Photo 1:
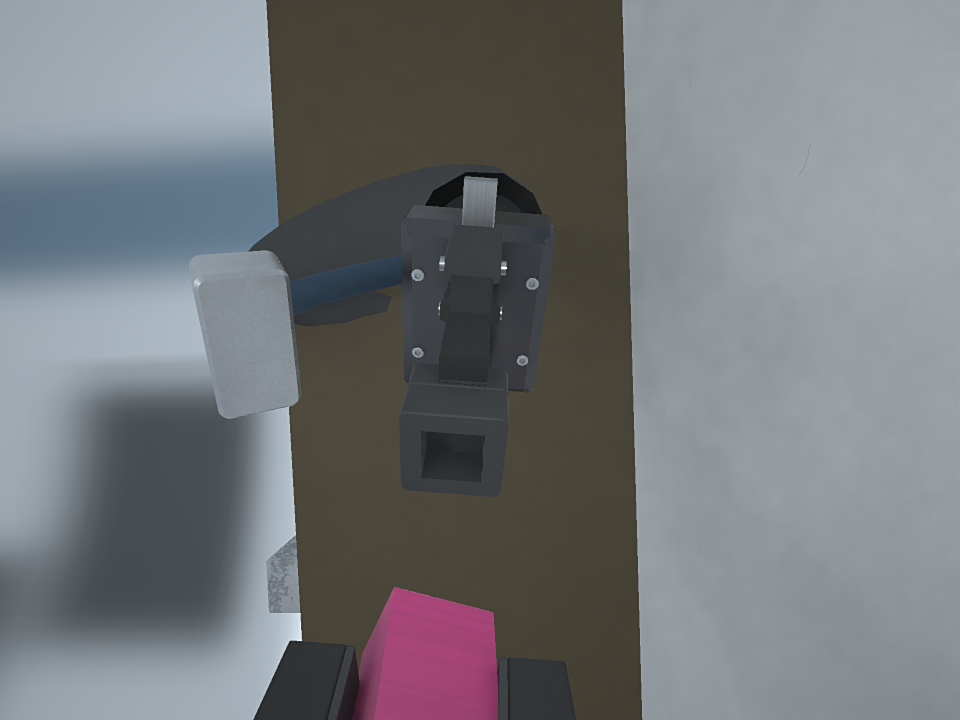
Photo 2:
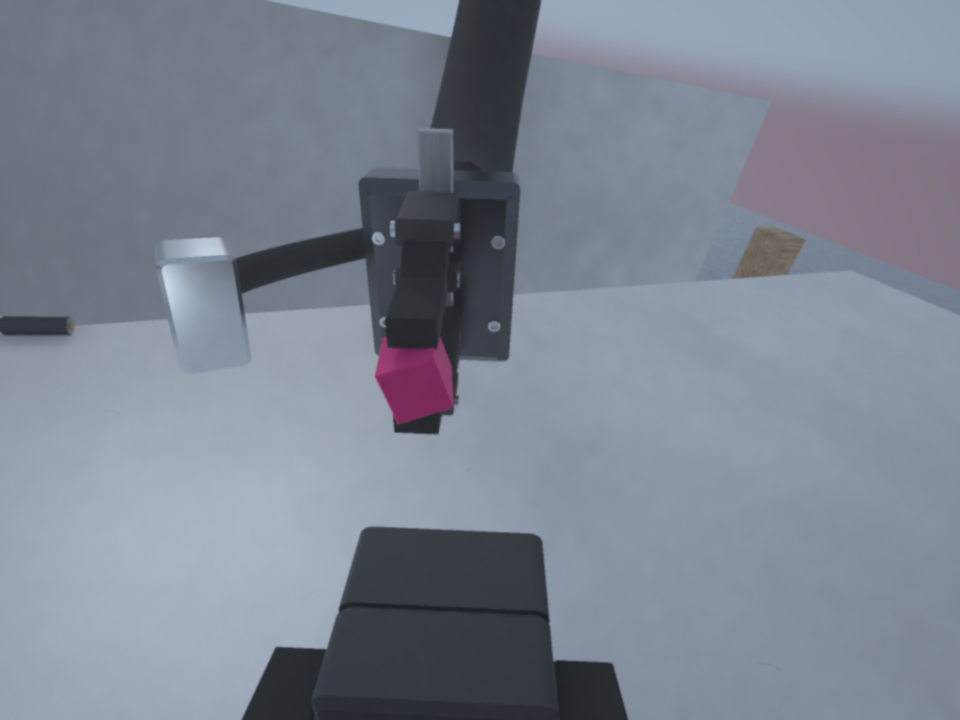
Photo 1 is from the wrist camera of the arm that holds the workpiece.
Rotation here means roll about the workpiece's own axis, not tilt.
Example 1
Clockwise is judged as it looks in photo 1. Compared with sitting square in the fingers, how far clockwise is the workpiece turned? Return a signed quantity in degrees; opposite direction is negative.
19

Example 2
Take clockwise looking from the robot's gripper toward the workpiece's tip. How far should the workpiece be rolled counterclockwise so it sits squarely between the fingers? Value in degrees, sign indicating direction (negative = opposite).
19

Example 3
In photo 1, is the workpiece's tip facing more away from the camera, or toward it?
Away

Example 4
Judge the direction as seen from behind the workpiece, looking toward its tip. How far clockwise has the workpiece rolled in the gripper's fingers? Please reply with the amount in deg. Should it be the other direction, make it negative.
19

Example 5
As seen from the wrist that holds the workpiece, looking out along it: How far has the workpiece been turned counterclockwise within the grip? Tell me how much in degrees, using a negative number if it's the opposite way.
-19
